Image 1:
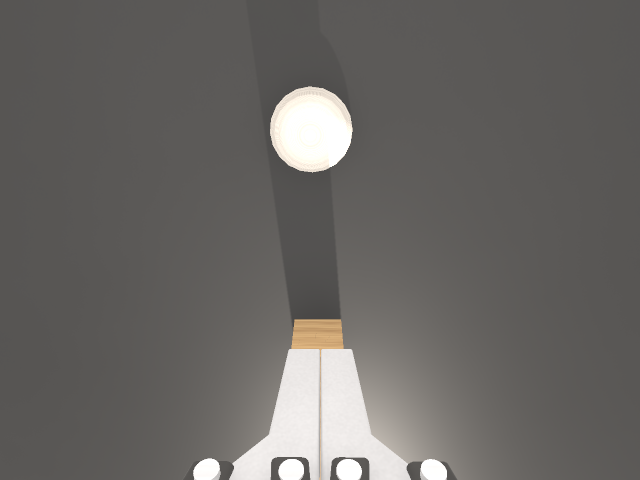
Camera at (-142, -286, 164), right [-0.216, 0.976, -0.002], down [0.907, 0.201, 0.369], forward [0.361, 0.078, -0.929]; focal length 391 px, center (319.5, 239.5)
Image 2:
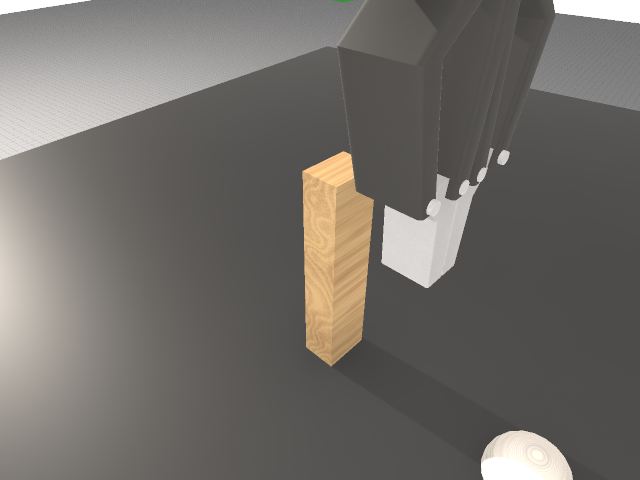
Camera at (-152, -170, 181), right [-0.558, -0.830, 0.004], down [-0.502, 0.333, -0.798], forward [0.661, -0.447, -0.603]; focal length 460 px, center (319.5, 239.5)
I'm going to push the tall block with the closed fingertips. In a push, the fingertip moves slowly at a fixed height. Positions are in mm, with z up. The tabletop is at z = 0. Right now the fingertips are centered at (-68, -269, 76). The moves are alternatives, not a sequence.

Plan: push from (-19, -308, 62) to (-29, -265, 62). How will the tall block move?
It starts to tip over.

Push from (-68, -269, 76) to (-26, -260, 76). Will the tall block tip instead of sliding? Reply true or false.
true

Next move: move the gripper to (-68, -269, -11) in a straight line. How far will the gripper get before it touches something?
About 76 mm
